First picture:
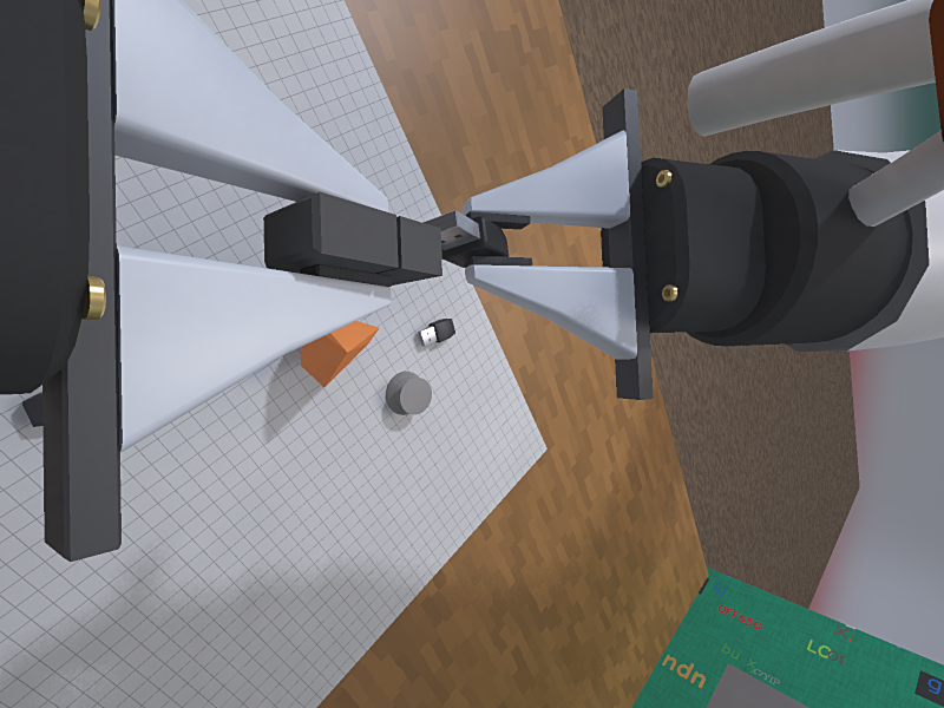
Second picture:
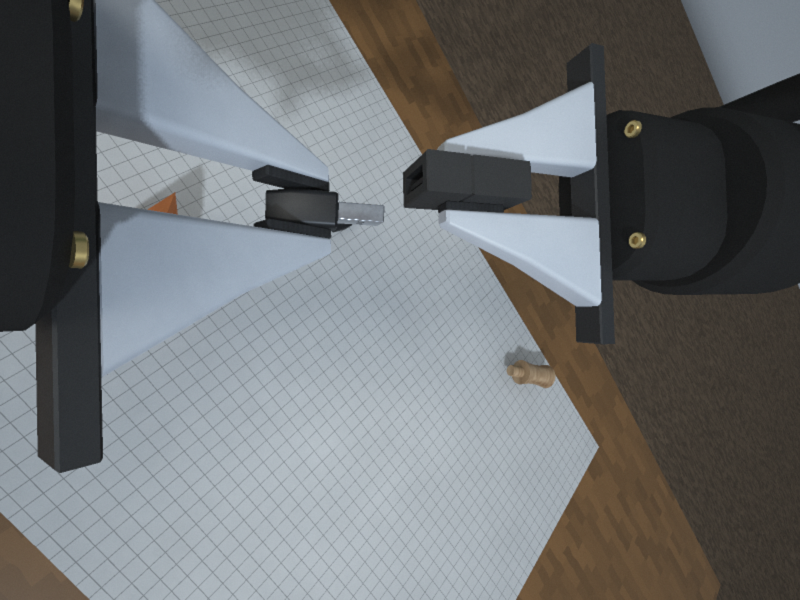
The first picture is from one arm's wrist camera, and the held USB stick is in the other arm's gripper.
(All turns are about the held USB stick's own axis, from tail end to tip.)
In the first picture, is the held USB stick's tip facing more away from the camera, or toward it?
Toward

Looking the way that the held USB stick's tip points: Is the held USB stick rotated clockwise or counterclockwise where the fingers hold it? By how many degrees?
7.3° clockwise

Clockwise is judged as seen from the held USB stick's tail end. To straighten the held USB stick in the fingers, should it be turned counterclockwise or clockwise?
Counterclockwise
